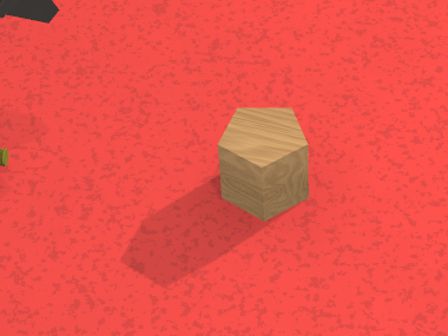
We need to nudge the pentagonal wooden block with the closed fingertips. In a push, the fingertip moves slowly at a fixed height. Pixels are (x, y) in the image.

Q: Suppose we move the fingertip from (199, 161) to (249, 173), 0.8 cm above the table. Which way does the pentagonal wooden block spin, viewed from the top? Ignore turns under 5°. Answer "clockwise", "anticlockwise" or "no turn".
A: no turn
